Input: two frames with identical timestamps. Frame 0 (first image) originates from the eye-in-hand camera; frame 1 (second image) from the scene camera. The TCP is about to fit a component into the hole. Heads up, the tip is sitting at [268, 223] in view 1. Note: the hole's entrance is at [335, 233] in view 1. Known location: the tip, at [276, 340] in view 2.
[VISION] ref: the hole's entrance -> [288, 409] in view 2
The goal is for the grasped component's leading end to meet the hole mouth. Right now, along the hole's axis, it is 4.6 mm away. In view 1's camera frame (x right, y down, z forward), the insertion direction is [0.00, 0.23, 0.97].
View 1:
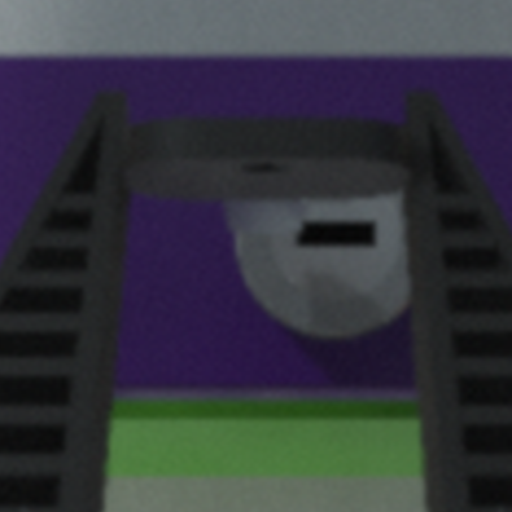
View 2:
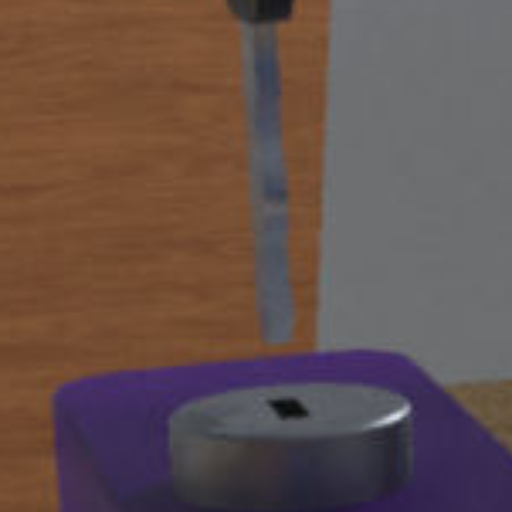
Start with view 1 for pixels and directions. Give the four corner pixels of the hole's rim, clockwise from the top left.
[295, 220], [375, 220], [375, 246], [295, 246]
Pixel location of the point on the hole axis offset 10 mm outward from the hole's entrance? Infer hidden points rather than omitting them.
[338, 221]
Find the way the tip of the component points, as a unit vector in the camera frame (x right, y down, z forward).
[0.00, 0.23, 0.97]
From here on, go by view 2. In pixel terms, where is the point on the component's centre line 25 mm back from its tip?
[260, 56]
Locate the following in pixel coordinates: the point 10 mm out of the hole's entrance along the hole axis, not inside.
[282, 295]
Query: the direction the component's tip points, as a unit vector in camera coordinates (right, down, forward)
[0.08, 0.96, 0.28]
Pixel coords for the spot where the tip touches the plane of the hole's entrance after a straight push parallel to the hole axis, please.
[279, 392]
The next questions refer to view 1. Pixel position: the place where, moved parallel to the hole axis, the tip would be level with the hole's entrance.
[268, 229]
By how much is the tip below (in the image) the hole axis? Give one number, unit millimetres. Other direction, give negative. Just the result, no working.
-0.4
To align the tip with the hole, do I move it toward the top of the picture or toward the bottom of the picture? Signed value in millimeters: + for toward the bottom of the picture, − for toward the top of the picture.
+0.4
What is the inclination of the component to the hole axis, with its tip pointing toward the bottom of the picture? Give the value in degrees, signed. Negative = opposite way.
0
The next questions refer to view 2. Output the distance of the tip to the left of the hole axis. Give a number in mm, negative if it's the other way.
+0.7
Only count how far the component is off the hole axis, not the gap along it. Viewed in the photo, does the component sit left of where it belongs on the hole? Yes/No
Yes
